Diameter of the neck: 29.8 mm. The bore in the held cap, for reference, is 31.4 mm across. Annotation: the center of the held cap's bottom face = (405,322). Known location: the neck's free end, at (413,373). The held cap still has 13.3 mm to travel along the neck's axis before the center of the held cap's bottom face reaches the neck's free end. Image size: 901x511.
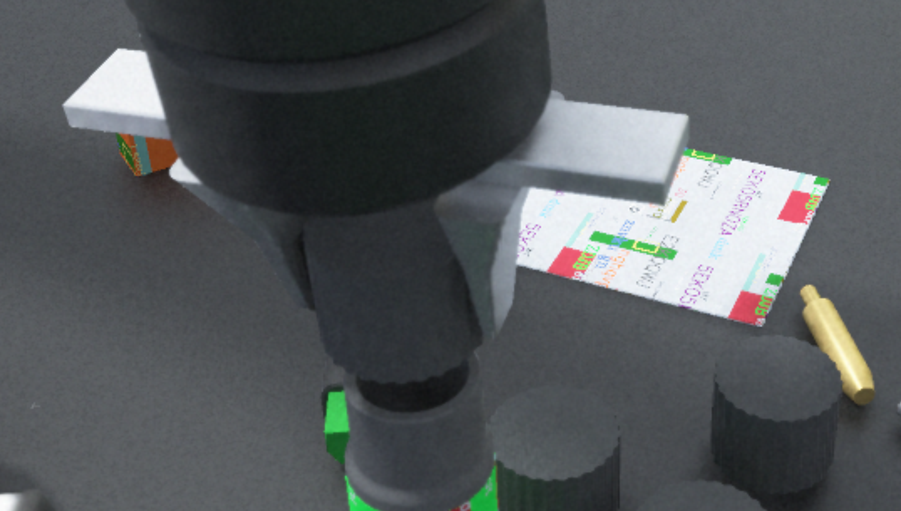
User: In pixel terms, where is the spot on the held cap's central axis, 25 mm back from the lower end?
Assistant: (394,230)

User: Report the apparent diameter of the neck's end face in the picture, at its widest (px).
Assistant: 134 px

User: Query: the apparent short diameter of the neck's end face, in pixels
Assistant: 89 px

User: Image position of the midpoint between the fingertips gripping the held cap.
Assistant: (404,305)

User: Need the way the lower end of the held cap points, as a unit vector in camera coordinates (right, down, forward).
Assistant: [0.02, 0.83, 0.56]

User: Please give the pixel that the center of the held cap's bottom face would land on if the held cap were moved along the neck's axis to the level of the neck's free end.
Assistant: (410,370)

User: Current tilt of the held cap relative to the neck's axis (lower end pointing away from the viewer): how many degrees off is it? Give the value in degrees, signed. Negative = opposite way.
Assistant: +3.1

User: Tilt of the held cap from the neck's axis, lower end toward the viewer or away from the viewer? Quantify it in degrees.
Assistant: Away, 3.1°

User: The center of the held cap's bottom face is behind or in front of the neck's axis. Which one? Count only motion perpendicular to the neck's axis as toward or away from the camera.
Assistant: Behind
